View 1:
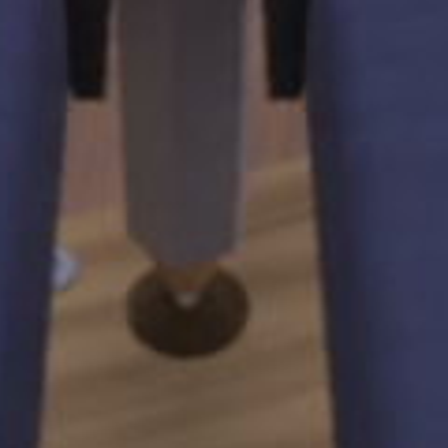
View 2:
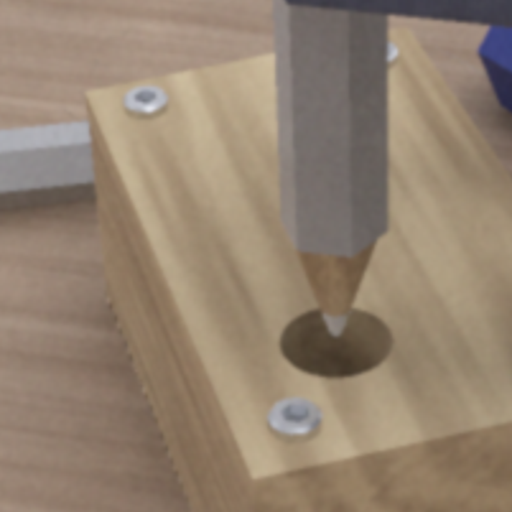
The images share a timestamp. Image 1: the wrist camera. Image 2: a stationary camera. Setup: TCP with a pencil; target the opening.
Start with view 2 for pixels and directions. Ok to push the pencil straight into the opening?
Yes. It's lined up and straight, so push it straight in.
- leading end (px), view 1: (187, 302)
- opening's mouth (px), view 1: (187, 308)
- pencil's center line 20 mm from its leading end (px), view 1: (187, 159)
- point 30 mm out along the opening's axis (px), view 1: (187, 79)
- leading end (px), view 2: (336, 332)
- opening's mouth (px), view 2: (336, 341)
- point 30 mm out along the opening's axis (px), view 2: (330, 63)
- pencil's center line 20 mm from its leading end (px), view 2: (332, 152)
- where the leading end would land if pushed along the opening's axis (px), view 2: (336, 341)
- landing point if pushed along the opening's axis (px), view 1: (187, 308)
